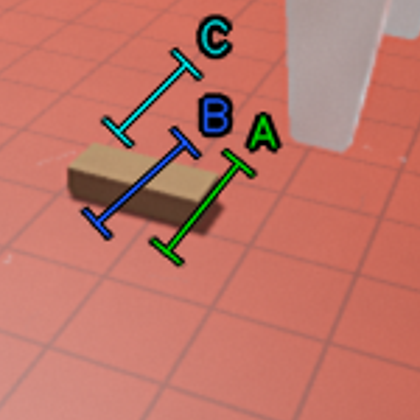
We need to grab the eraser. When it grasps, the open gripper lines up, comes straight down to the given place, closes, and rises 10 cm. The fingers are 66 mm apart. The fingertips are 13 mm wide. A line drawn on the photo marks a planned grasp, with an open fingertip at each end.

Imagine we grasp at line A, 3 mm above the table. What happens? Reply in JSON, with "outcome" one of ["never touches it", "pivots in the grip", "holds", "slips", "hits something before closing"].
{"outcome": "holds"}
